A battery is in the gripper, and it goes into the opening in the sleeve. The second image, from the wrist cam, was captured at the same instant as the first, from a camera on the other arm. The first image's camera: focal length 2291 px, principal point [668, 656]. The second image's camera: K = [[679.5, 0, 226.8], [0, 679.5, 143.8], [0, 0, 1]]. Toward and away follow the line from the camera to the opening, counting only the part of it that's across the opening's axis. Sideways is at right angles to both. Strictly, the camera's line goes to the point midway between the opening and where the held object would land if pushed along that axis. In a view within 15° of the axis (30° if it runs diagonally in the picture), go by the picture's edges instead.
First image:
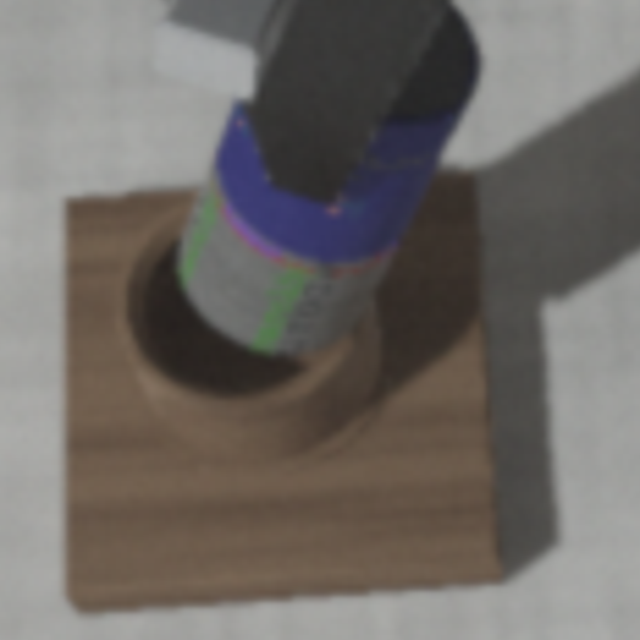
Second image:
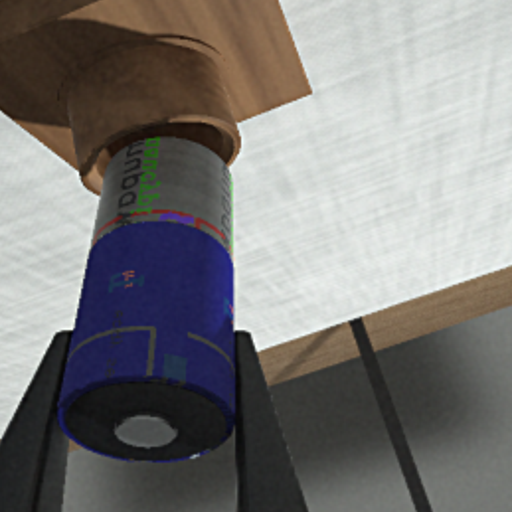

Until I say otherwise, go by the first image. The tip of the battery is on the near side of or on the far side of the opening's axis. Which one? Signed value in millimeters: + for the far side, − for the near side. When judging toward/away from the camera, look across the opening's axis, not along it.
-3.1

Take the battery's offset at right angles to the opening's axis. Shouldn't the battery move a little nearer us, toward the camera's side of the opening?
No

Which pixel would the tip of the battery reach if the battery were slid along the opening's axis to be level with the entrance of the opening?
[282, 303]

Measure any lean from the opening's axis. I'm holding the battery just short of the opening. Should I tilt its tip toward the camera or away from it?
Away from the camera.

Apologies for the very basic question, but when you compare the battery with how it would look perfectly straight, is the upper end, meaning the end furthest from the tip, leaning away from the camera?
Yes

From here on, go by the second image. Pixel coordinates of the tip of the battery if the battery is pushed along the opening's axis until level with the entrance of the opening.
[159, 150]

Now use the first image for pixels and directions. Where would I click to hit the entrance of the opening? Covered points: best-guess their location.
[240, 295]

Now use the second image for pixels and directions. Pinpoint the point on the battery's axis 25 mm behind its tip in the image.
[159, 285]

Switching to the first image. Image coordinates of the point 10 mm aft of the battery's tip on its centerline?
[292, 233]

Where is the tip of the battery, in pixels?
[273, 275]

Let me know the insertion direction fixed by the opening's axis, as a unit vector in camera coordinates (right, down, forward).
[-0.01, 0.31, 0.95]

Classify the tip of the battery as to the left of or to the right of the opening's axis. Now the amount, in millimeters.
Right, 5.1 mm

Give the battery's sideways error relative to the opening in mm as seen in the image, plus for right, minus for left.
+5.1 mm

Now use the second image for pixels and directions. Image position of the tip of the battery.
[168, 185]

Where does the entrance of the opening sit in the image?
[162, 163]

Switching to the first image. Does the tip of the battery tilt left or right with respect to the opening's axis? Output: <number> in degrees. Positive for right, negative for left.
-24

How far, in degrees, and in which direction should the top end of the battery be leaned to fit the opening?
24° to the left

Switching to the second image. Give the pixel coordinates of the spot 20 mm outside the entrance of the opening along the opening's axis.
[184, 248]
